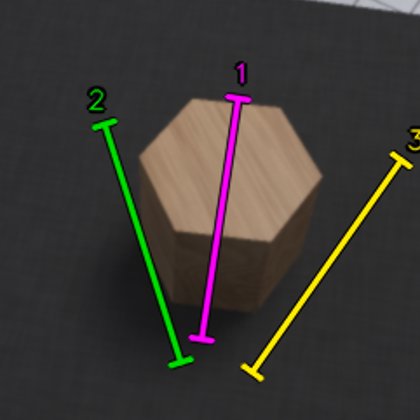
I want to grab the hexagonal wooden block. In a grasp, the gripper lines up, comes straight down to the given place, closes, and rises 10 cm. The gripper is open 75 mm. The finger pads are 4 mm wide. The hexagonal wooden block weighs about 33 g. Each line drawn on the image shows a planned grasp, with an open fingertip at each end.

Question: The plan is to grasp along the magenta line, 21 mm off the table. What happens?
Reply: It's held firmly, and lifts cleanly.
